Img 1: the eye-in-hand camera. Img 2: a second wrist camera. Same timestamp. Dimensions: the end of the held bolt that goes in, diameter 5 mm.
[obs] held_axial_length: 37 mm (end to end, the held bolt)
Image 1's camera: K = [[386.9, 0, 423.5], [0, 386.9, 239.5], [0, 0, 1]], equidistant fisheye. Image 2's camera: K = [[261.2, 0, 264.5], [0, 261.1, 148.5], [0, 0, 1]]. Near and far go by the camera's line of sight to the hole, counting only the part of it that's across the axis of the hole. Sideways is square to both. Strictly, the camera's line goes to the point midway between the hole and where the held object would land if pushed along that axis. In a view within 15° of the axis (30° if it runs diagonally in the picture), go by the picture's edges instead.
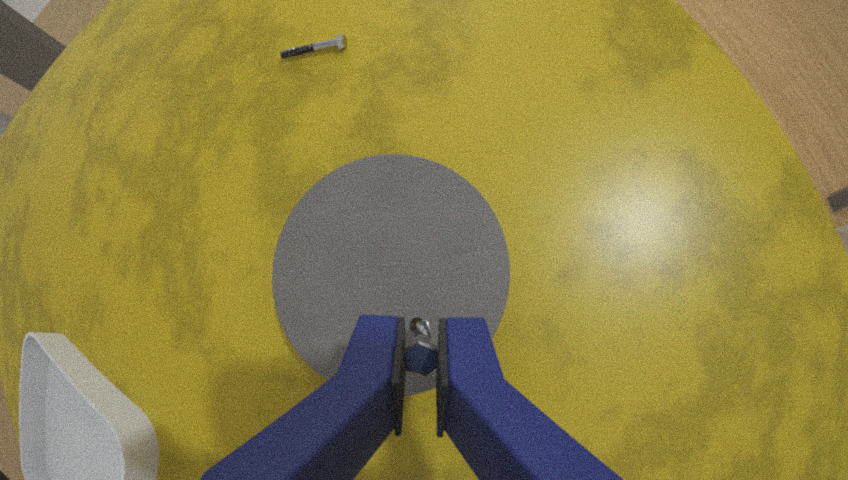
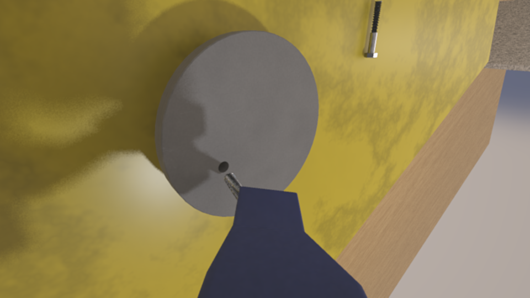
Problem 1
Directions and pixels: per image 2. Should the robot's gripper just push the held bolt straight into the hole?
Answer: Not yet. Tilt the held bolt's tail end 13° toward the top of the picture, pivoting on its tip. Shift the held bolt 2 mm toward the top of the picture and 2 mm nearer to the camera. Then push it straight in.
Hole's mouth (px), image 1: (417, 325)
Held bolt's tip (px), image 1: (422, 327)
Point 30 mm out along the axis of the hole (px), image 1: (397, 328)
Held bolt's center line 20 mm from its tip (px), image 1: (422, 342)
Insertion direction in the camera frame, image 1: [0.15, 0.19, 0.97]
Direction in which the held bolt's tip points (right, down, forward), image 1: [0.01, 0.02, 1.00]
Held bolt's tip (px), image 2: (228, 177)
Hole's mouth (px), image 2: (223, 167)
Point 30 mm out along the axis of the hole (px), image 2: (265, 196)
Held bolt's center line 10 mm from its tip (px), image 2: (237, 190)
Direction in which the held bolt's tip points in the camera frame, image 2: [-0.47, -0.47, 0.74]
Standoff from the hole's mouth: 5 mm
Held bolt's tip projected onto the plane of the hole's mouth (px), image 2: (223, 172)
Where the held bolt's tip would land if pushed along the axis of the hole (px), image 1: (425, 326)
